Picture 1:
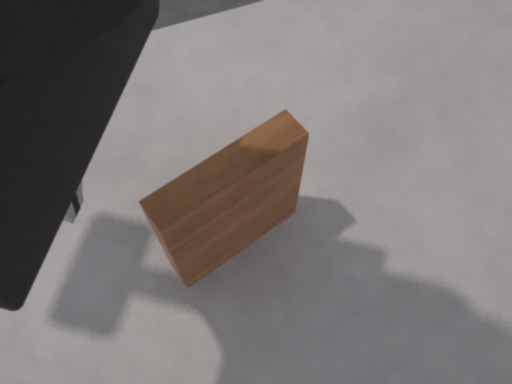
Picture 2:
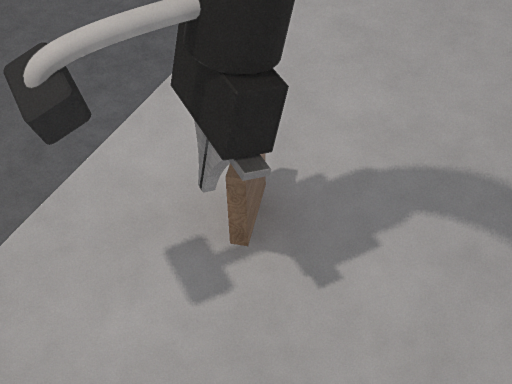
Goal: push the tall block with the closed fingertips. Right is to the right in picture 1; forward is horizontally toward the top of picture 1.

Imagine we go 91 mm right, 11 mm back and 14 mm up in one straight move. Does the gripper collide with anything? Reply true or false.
false
